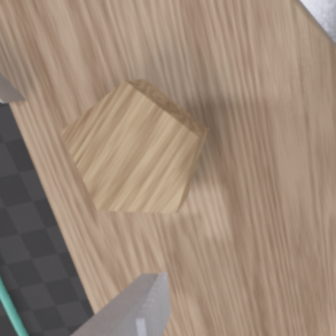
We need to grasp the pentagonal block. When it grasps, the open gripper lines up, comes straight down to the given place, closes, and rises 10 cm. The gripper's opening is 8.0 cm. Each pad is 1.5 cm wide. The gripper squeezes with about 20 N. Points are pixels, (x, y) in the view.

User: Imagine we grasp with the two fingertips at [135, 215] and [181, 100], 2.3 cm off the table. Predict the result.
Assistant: It's held firmly, and lifts cleanly.
